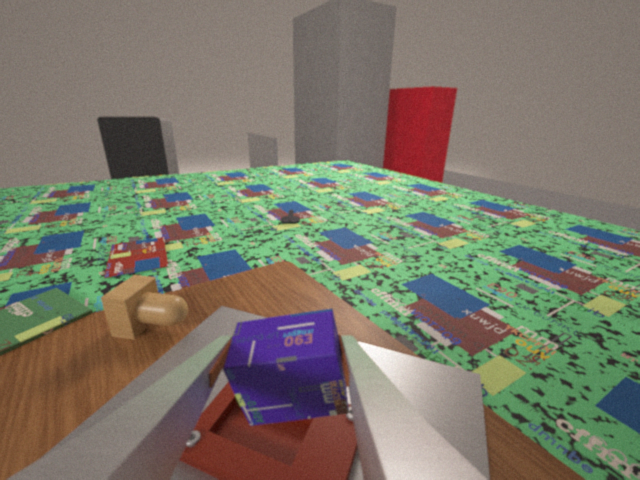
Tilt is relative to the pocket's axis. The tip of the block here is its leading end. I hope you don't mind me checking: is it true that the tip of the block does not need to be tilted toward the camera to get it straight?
No

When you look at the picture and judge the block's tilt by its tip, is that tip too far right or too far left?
The tip is too far right.

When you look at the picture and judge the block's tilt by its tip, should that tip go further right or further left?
The tip should go further left.

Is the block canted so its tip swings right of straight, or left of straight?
Right

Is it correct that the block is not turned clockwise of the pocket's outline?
Yes

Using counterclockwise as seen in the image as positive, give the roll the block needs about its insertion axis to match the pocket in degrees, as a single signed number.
-22

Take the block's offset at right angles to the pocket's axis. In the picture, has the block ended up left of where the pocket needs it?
No

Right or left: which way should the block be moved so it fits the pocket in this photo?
left

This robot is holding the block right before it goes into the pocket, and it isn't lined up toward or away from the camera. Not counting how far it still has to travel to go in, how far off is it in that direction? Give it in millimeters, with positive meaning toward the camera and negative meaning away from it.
+7.6 mm

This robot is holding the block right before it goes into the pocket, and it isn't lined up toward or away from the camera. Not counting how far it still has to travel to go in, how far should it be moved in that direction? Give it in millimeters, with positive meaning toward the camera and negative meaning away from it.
-7.6 mm

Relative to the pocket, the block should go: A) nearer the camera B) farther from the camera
B
